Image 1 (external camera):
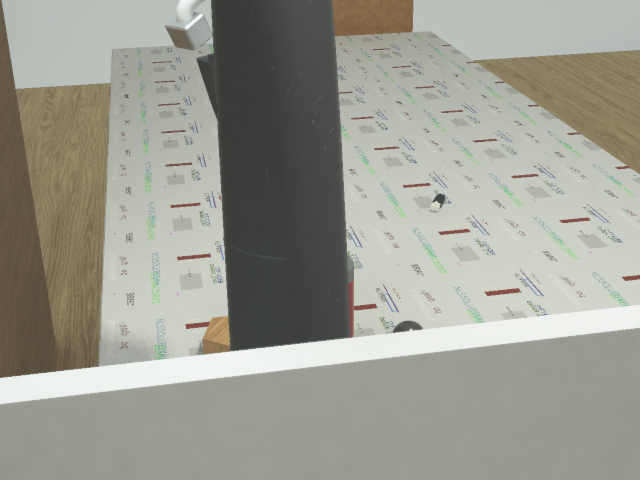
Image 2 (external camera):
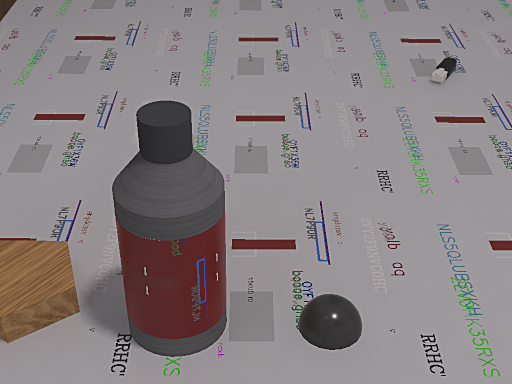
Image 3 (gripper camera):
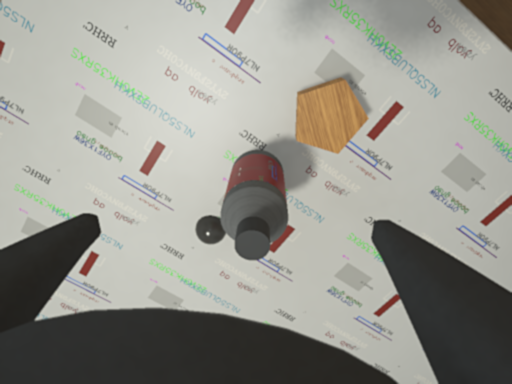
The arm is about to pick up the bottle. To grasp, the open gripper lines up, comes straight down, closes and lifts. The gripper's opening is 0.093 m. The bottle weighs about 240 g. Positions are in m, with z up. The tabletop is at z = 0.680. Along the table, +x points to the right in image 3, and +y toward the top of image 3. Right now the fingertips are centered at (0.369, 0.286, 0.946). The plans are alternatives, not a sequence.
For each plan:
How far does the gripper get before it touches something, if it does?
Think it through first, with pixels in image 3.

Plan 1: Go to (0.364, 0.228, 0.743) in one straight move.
Path of the gripper's tip: (234, 227) to (250, 170)
Height above the table: 0.266 m to 0.063 m
After 0.201 m, the body of the gripper hits the bottle at (251, 231).
Answer: About 0.201 m

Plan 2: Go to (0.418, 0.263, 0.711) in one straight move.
Path of the gripper's tip: (234, 227) to (305, 126)
Height above the table: 0.266 m to 0.031 m
Nothing is in the way.
Answer: All the way

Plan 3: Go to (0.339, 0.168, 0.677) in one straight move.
Path of the gripper's tip: (234, 227) to (232, 195)
Height above the table: 0.266 m to -0.003 m
After 0.181 m, a finger hits the bottle at (286, 206).
Answer: About 0.181 m

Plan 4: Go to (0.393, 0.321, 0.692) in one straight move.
Path of the gripper's tip: (234, 227) to (281, 62)
Height above the table: 0.266 m to 0.012 m
Nothing is in the way.
Answer: All the way
